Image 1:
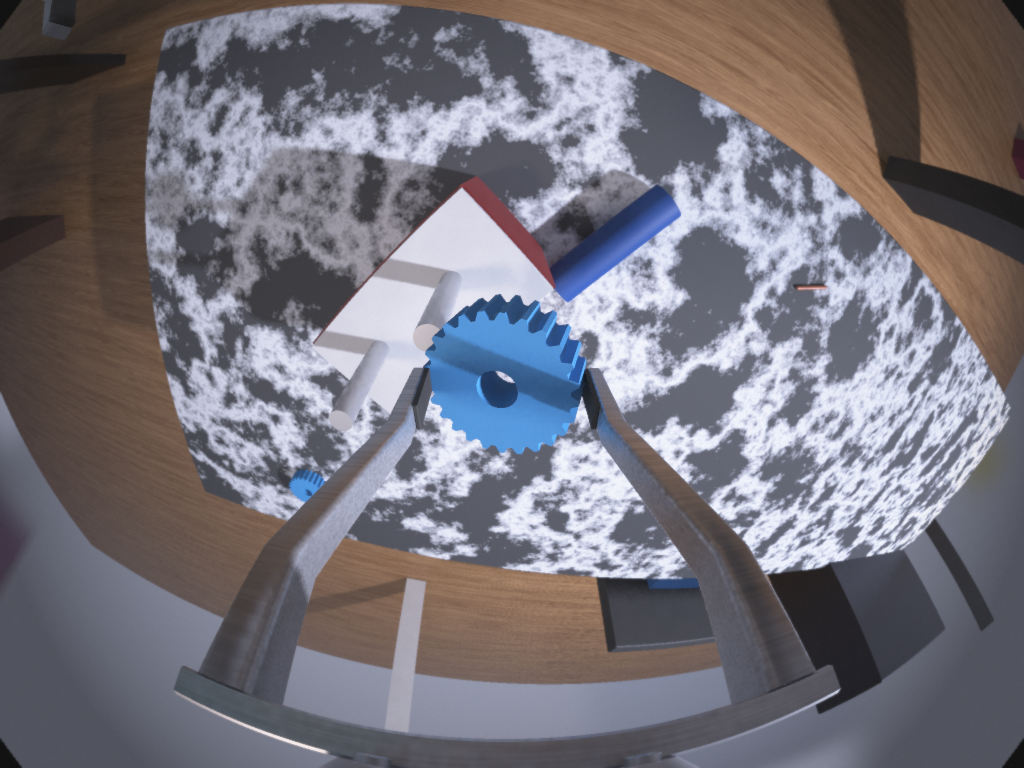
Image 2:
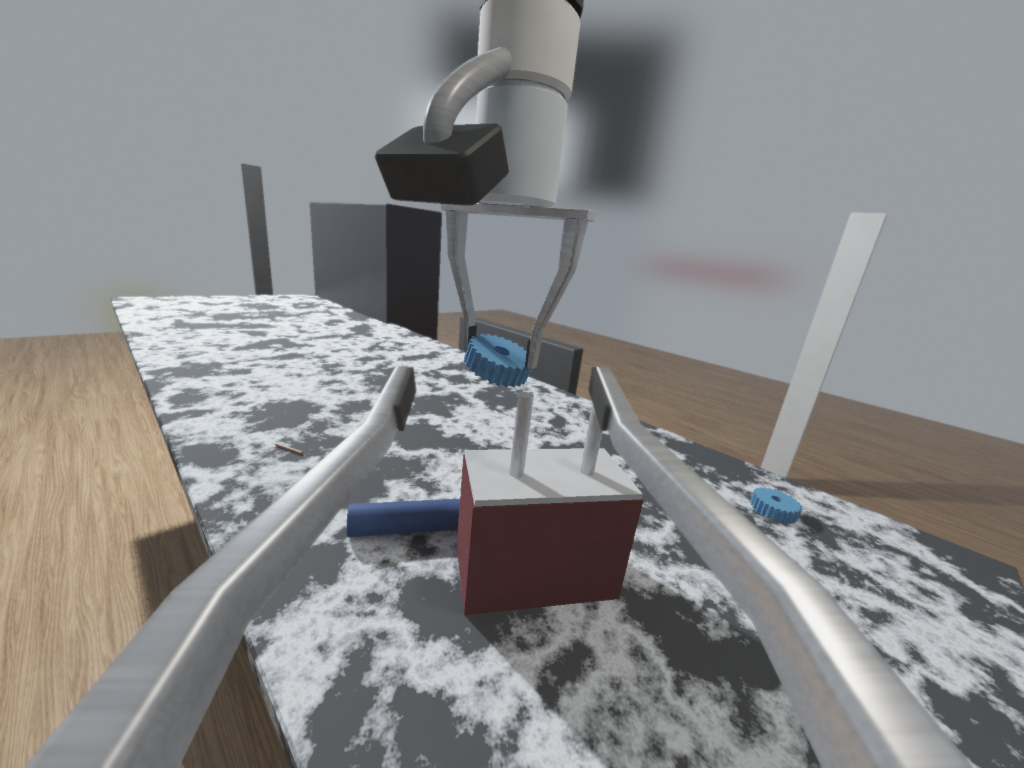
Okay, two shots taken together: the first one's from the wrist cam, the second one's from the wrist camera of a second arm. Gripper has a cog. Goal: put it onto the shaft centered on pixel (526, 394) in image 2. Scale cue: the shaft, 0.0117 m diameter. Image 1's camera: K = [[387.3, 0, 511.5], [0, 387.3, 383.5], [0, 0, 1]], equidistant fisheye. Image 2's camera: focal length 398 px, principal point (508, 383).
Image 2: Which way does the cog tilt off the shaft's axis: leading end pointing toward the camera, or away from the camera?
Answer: away
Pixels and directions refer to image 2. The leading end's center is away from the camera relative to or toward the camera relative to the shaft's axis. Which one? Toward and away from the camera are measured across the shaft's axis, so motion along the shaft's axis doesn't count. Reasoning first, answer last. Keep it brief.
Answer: Image 2: leading end at (495, 368), shaft at (526, 394)
Image 1: leading end at (511, 365), shaft at (428, 338)
Let g be the gap along the axis, d the offset away from image 2's camera, and s the offset to the right in image 2
s ≈ -25.0 mm
In image 2 it looks 17.2 mm out along the axis: 0.94 g + 0.35 d + 0.02 s = 17.2
In image 1 it looks 29.8 mm across the axis (right is positive): 0.79 d - 0.61 s = 29.8
Solving: g = 12.0 mm, d = 18.4 mm
Answer: away
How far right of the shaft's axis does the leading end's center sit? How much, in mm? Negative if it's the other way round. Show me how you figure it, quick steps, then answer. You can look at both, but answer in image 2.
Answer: Leading end at (495, 368), shaft at (526, 394)
Gap along the axis ≈ 11.9 mm
Pushed straight on, it lands at (494, 383)
Its miss has a component of 32.9 px left
Scale that way ≈ 1.32 px/mm
Offset = 32.9 / 1.32 = 24.9 mm
Answer: -24.9
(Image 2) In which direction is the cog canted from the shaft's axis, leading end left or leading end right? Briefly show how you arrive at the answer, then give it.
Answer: Leading end at (495, 368)
10 mm back along its center line: (499, 357)
If it were straight, that would be at (496, 356)
The difference has a component of 3.3 px right
At about 1.31 px/mm, that's 3.3 / 1.31 = 2.5 mm
Its back end leans asin(2.5 / 10) = 14° that way, so its leading end points left
Answer: left
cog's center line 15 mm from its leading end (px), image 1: (498, 388)
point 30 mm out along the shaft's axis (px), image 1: (410, 382)
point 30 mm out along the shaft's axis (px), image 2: (530, 355)
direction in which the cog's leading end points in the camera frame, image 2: [-0.34, 0.82, 0.46]
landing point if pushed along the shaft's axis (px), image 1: (511, 349)
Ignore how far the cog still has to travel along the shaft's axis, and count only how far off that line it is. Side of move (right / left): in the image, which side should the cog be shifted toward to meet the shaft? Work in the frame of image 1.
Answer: Left
